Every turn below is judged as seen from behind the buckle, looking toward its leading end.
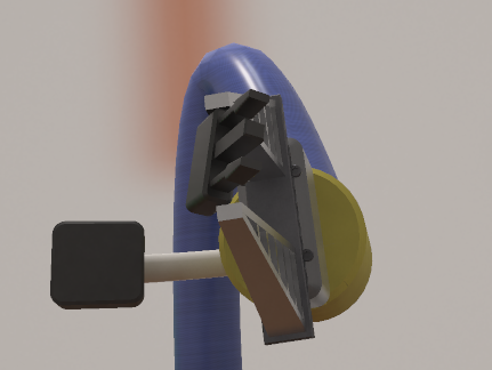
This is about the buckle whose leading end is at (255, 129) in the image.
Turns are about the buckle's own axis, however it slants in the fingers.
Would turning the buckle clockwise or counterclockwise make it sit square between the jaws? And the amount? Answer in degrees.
Clockwise, 14°
